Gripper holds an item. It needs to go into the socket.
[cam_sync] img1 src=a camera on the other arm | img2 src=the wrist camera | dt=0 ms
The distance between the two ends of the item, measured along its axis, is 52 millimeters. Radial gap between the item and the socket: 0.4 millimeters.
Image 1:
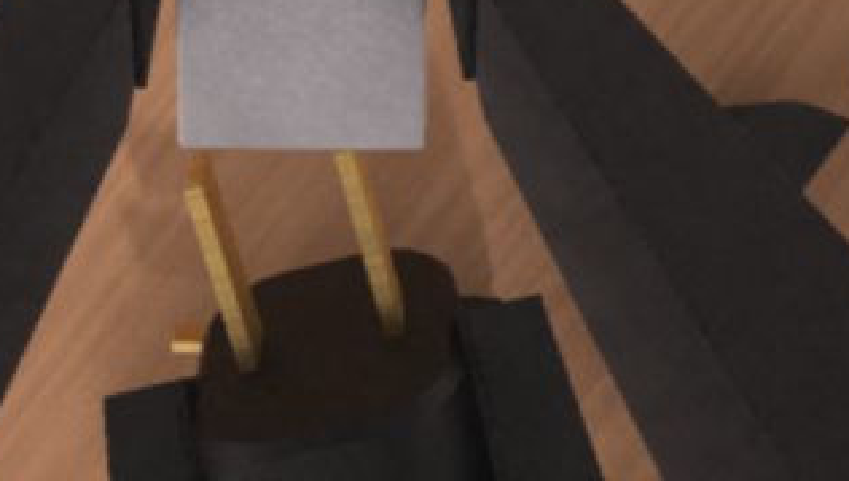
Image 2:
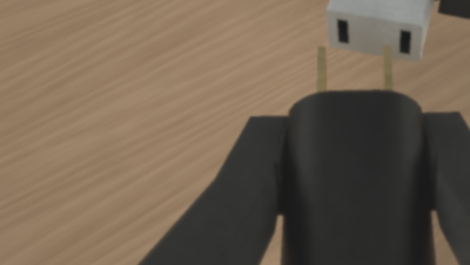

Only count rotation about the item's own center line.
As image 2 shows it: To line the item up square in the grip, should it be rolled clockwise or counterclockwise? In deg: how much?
0.0°
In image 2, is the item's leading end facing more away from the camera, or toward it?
away
